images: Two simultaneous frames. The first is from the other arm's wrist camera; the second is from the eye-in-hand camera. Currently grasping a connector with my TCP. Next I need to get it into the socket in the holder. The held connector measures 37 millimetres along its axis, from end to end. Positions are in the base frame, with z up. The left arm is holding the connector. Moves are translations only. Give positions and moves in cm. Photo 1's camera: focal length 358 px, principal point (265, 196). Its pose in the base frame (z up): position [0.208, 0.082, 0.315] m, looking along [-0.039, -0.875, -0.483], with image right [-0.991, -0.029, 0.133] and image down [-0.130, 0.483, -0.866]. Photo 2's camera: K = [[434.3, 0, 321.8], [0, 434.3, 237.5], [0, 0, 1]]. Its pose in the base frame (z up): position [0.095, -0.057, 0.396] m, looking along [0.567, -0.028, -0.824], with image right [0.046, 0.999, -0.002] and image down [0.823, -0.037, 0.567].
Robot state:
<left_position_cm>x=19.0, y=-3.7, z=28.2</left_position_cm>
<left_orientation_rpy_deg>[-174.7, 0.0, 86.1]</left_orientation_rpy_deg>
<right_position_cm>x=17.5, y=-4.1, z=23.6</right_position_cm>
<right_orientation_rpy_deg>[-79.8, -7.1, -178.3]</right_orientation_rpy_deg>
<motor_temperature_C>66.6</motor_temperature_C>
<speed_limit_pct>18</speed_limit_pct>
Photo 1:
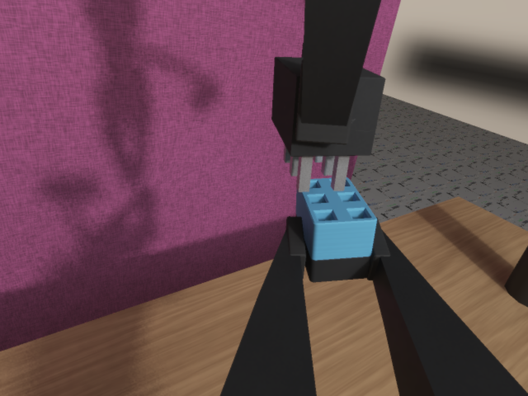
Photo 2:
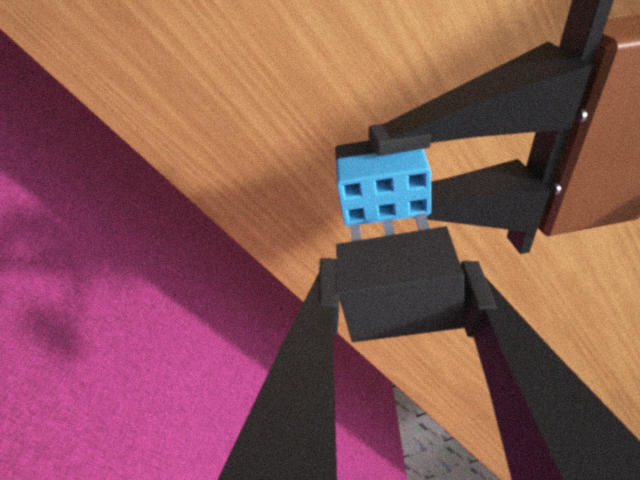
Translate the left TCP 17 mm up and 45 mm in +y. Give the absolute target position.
x=19.0, y=0.8, z=29.9
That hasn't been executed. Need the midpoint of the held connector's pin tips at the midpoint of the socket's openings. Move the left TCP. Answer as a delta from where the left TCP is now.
x=-1.0, y=-0.1, z=-0.9
